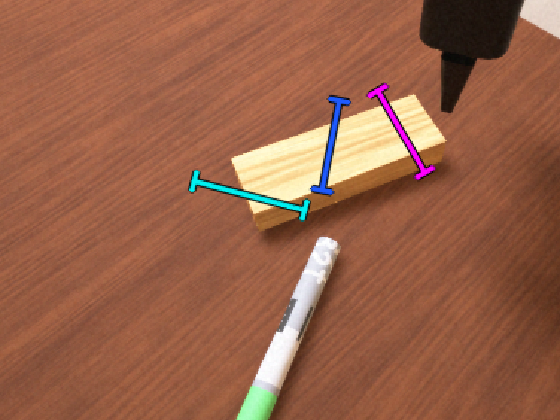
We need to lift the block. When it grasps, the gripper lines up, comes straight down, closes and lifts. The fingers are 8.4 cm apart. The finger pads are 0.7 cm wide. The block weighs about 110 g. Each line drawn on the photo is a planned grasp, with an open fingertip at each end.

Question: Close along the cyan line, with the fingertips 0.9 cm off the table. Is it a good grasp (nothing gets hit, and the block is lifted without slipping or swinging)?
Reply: No
